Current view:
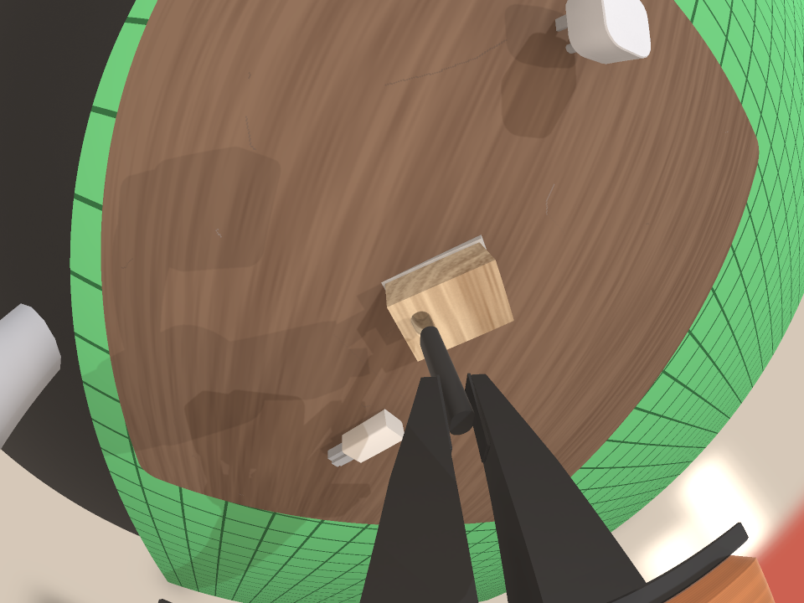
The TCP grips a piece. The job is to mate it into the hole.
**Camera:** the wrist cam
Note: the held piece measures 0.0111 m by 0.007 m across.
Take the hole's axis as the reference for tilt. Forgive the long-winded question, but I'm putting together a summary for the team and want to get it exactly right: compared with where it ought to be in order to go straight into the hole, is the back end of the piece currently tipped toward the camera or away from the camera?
Away

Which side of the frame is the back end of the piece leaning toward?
Right

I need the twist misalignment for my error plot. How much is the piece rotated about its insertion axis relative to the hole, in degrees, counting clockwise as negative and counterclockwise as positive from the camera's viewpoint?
-24°

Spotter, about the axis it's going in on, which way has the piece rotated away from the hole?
Clockwise

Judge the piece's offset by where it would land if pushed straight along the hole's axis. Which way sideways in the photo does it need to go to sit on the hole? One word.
left

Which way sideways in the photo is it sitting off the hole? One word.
right

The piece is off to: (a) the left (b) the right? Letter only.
b
